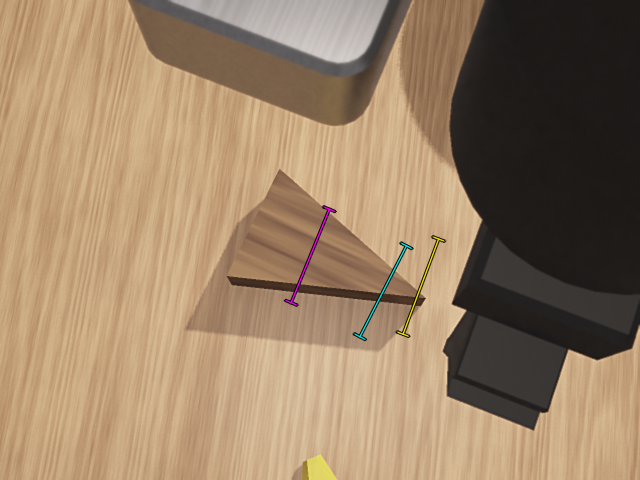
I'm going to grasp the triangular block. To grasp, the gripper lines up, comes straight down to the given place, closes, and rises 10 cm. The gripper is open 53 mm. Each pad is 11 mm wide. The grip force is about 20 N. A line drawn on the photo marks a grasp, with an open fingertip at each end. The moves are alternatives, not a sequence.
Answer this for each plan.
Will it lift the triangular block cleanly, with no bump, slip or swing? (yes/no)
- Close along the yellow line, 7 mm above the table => yes
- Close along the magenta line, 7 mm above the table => yes
